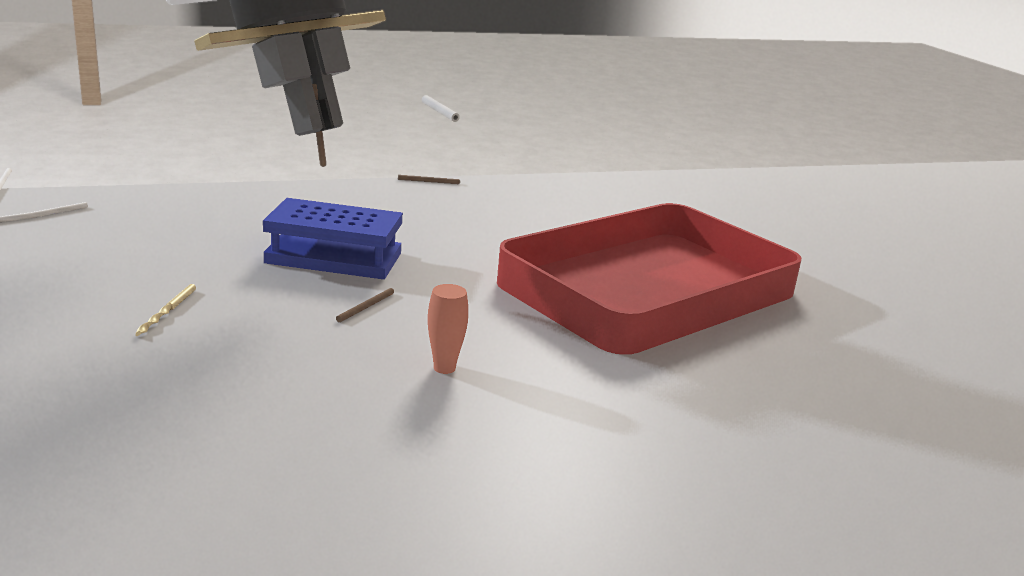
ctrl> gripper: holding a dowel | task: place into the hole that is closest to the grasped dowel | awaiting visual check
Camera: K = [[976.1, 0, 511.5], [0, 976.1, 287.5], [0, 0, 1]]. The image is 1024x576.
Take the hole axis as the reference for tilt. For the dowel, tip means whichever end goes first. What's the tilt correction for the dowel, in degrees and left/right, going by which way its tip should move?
7° left
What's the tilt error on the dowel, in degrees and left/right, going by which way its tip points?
7° right
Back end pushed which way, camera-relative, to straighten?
Toward the camera.
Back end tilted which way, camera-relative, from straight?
Away from the camera.
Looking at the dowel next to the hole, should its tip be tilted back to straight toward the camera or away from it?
Its tip should be tilted back away from the camera.
